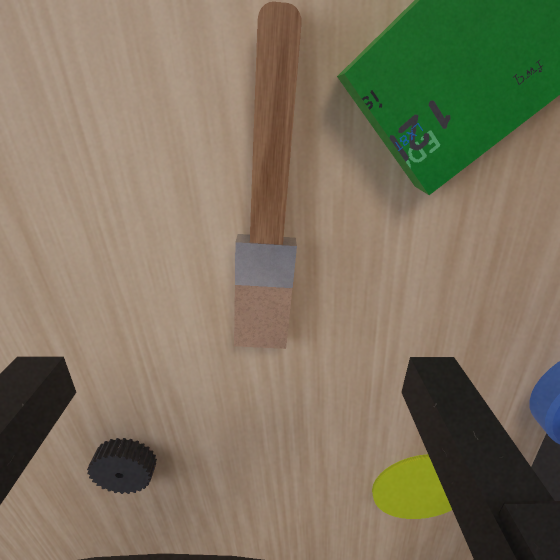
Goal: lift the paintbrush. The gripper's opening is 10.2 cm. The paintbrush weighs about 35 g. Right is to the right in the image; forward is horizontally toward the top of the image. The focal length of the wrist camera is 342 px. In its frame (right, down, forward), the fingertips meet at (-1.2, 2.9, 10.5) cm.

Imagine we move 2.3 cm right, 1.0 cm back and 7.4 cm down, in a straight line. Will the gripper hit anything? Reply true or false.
false

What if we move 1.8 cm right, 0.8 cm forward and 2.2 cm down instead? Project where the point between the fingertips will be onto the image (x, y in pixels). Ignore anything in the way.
(295, 310)

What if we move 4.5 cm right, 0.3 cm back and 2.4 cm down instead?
(366, 331)

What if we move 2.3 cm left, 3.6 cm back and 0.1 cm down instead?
(181, 448)

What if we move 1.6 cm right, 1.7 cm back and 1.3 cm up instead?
(292, 446)
